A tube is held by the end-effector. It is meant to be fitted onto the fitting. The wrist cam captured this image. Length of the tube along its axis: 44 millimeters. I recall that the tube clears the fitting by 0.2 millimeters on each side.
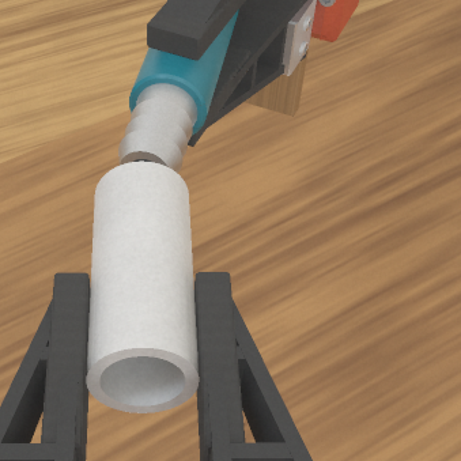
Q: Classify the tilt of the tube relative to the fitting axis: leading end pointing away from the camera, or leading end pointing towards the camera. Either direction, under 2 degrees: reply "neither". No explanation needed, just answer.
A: away
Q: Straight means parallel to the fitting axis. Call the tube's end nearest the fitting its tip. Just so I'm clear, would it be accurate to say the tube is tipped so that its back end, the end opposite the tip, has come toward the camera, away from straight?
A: Yes
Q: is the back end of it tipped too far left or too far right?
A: right
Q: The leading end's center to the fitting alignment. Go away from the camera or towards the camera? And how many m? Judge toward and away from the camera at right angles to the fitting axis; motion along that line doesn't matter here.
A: away, 0.0013 m
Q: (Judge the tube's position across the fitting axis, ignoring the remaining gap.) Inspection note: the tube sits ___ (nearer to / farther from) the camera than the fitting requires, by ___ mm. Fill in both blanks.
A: Nearer to, 1.3 mm
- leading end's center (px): (141, 196)
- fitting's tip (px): (144, 172)
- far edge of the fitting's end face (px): (138, 190)
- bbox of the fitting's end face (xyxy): [119, 151, 170, 192]
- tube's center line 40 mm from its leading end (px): (142, 361)
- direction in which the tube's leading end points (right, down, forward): [0.00, -0.77, 0.63]
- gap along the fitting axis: 0.0084 m
